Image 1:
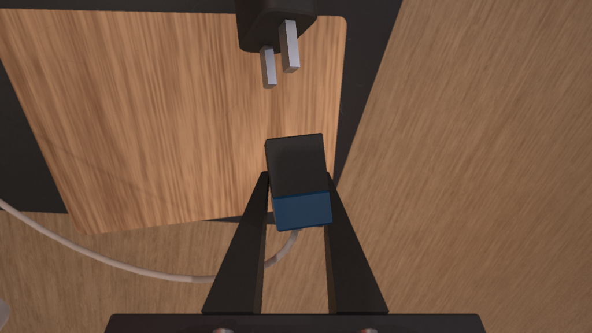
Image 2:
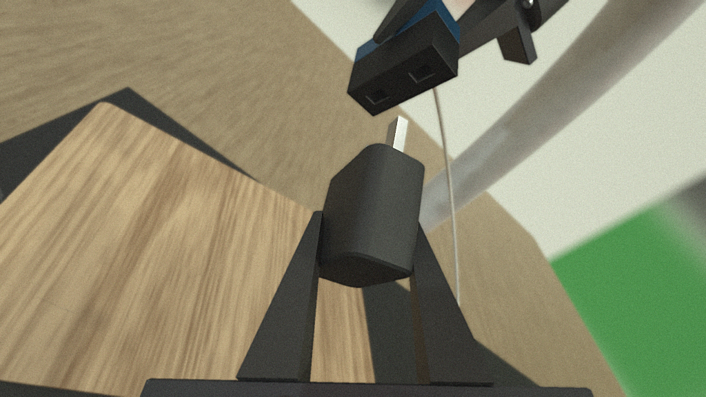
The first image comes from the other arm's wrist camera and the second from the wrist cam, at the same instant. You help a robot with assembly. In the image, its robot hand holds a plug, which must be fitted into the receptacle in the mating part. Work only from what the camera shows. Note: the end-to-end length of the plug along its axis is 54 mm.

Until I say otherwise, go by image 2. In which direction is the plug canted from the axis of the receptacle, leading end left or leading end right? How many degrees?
right, 2 degrees

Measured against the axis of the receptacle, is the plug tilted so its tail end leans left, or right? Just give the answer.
left

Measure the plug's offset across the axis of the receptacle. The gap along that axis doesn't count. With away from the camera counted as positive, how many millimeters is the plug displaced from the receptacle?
3 mm

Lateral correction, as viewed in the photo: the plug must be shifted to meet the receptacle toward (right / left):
Right

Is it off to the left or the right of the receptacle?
left

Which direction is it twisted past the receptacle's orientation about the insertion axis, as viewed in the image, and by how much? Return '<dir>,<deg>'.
counterclockwise,19

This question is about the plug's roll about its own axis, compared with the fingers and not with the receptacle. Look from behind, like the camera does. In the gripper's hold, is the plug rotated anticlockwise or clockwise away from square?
It's rotated clockwise by 30 degrees.

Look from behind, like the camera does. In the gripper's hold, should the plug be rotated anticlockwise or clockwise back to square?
It should be rotated anticlockwise by 30 degrees.
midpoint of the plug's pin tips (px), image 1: [279, 79]
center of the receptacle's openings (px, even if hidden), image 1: [287, 139]
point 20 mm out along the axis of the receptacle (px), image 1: [281, 87]
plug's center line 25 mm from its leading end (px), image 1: [273, 16]
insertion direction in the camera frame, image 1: [0.12, 0.99, 0.06]
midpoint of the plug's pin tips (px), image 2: [381, 136]
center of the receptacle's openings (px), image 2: [398, 85]
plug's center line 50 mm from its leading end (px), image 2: [356, 261]
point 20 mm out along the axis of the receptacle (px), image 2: [392, 124]
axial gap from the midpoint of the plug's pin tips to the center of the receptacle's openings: 24 mm
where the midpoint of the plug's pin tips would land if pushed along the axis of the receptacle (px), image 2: [389, 90]
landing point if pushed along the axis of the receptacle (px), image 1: [287, 140]
